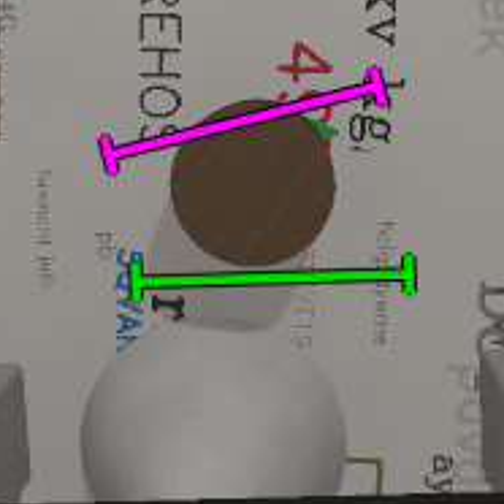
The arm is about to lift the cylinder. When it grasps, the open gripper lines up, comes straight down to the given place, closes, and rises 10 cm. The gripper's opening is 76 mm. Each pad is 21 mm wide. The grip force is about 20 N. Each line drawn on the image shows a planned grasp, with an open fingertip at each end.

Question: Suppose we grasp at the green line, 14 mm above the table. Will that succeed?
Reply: No.
